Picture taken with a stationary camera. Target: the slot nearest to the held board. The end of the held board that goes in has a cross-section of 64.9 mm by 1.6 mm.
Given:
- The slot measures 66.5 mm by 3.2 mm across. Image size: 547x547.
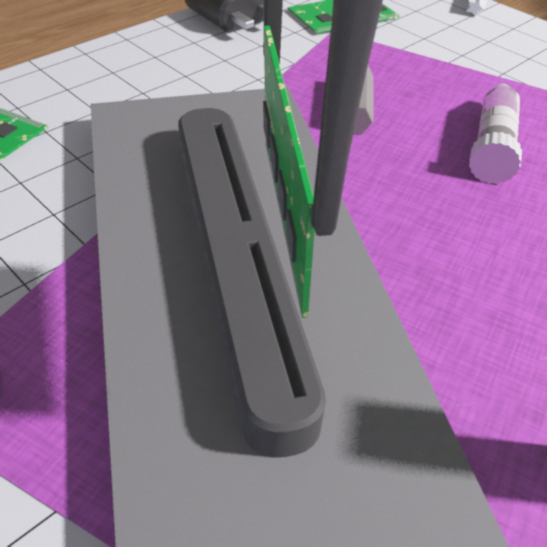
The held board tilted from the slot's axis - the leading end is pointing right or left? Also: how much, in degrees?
Right, 2 degrees
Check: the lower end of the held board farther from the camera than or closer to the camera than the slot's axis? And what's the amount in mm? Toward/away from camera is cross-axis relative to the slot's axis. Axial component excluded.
Farther, 0.6 mm
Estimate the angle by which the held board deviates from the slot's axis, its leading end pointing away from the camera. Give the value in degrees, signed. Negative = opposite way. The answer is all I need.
8
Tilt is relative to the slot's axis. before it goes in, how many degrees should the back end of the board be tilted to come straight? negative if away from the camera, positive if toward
-8°
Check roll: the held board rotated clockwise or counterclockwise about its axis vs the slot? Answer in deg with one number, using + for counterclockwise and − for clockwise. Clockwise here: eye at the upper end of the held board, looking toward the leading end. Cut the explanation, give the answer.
-4
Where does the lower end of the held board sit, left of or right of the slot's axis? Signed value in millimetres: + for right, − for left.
1.7
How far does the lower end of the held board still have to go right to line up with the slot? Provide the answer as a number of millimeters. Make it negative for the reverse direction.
-1.7
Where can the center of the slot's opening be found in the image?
[273, 310]
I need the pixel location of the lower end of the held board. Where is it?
[284, 222]
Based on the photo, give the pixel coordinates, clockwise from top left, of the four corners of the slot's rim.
[248, 242], [257, 241], [304, 394], [294, 396]
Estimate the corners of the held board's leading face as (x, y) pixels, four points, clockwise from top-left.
[266, 147], [271, 147], [307, 313], [301, 314]
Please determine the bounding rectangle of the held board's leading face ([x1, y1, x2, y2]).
[266, 147, 307, 314]
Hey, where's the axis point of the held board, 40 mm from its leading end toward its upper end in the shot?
[286, 108]
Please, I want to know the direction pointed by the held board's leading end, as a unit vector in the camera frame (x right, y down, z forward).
[0.00, 0.60, 0.80]
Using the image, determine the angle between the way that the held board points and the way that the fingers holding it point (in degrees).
8 degrees
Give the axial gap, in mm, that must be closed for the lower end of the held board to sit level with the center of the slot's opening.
37.5 mm
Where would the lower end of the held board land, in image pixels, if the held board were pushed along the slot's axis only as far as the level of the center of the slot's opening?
[279, 309]
